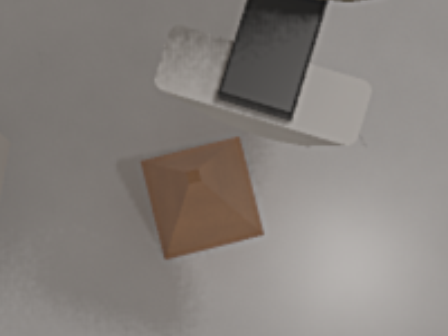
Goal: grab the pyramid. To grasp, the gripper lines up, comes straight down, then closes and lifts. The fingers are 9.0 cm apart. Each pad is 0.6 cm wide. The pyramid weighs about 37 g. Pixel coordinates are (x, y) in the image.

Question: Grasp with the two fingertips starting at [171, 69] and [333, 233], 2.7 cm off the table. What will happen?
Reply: The fingers miss it, and close on air.
